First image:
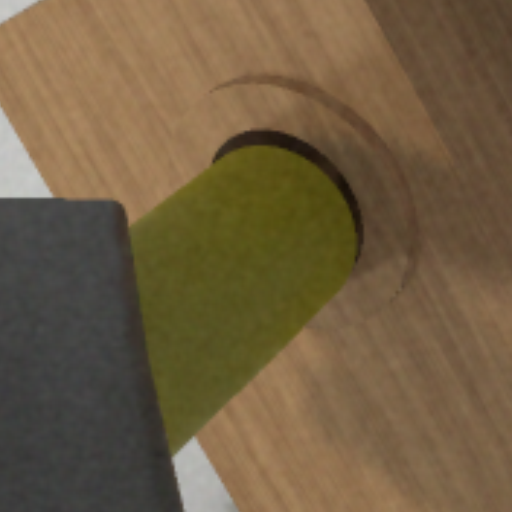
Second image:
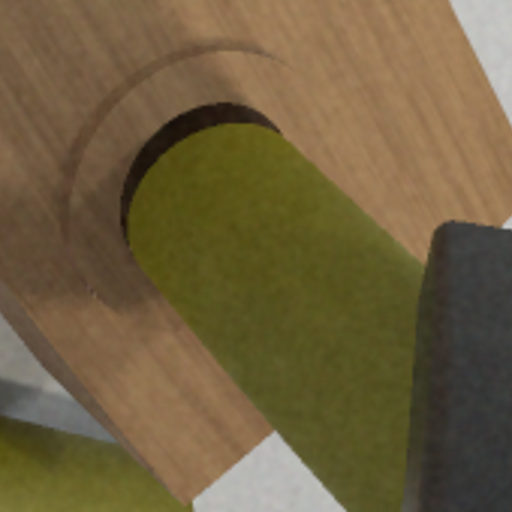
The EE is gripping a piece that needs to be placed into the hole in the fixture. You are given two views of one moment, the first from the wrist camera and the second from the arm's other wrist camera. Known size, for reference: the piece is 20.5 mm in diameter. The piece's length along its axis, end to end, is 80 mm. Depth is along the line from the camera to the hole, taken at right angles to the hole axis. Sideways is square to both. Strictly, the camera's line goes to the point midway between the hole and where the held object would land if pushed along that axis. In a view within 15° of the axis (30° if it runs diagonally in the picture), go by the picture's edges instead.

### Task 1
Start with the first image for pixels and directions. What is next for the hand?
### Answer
Tilt the piece's back end 8.4° away from the viewer, pivoting on its tip. Move the piece 0.9 mm toward the top of the picture and 0.6 mm away from the viewer. Then push it straight in.
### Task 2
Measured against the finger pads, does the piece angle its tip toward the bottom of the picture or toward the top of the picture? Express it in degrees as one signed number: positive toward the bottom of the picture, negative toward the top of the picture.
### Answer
0.0
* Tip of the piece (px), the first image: [274, 229]
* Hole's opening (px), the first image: [283, 210]
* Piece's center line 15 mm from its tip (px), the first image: [211, 284]
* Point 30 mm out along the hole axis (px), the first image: [133, 347]
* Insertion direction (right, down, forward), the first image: [0.63, -0.36, 0.68]
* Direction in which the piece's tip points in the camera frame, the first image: [0.58, -0.26, 0.77]
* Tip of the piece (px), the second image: [219, 209]
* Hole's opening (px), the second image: [209, 195]
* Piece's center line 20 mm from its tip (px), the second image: [314, 310]
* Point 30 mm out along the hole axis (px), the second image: [379, 308]
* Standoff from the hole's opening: 3.9 mm
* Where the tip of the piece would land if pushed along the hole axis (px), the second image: [200, 196]
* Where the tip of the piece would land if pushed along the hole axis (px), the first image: [291, 213]
